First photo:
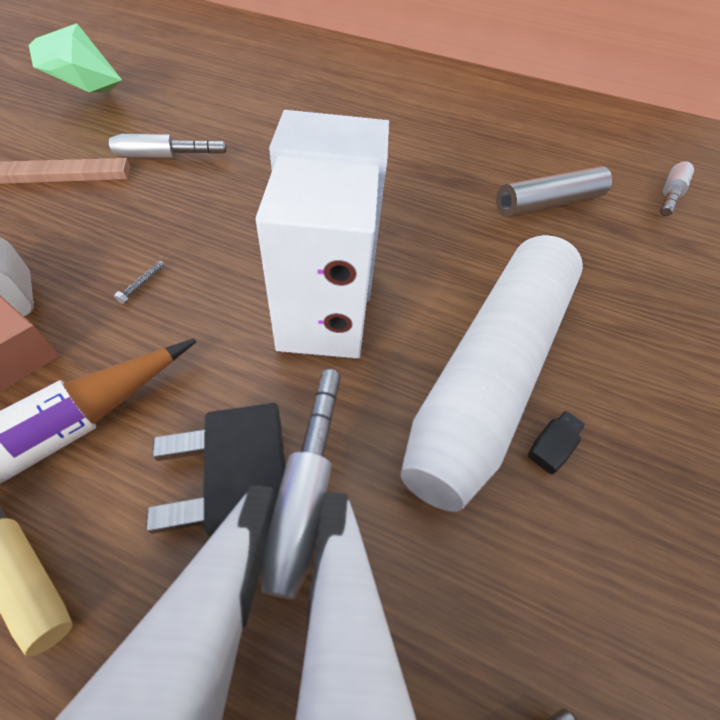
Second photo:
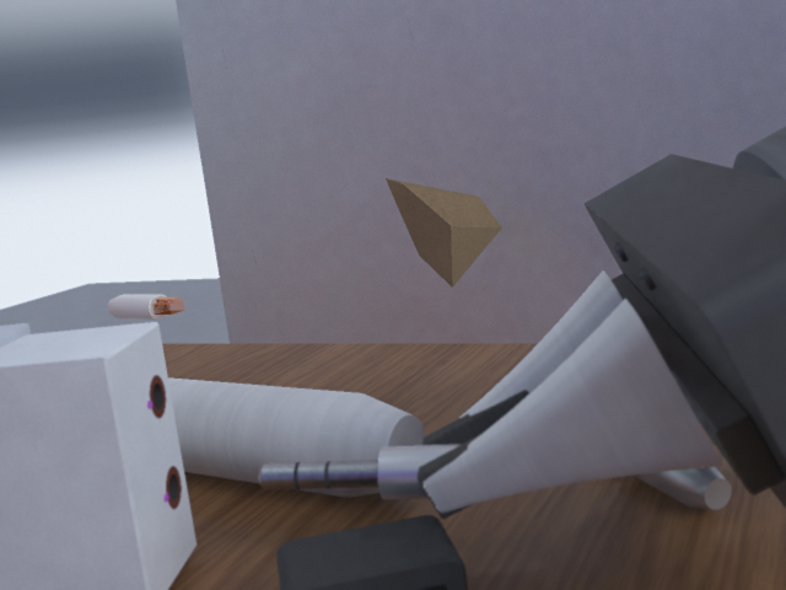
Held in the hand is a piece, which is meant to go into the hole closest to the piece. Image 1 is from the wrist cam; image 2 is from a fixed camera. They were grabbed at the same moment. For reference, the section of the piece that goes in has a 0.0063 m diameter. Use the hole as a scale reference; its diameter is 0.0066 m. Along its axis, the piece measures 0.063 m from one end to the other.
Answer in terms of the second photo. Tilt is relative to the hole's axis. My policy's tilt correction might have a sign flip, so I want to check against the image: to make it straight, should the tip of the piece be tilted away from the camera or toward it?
The tip should be tilted toward the camera.
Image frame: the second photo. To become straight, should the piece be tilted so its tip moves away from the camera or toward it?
It should be tilted so its tip moves toward the camera.
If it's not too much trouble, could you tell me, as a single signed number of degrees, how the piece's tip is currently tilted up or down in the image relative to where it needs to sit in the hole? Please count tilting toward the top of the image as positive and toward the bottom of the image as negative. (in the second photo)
+3°
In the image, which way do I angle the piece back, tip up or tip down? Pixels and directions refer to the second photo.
Tip down
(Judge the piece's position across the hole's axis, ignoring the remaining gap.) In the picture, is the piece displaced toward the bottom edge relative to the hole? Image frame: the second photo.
No
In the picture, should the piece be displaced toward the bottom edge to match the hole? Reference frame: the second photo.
Yes
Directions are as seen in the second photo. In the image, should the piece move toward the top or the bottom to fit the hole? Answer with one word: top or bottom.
bottom
